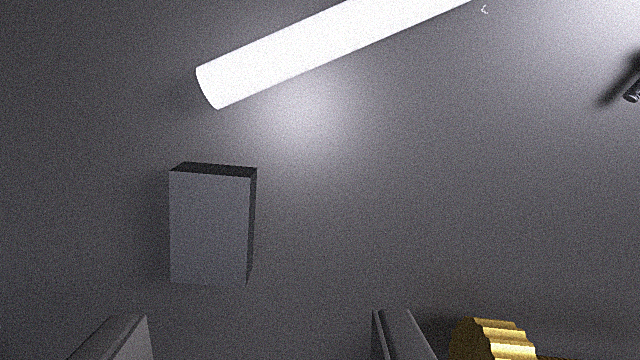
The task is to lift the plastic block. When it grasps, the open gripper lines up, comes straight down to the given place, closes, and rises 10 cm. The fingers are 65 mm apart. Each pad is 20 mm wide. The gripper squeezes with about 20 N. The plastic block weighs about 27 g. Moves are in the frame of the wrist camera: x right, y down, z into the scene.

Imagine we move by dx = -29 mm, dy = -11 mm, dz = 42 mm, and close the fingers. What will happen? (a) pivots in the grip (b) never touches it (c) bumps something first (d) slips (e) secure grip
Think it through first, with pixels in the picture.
Open fingertips: (128, 268) and (286, 265)
Their height above the table: 25 mm
Way in: clear.
Between the pads: nothing. They close 7 mm short of it.
Answer: b

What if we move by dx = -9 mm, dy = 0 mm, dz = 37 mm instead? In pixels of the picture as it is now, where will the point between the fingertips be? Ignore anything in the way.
(254, 298)
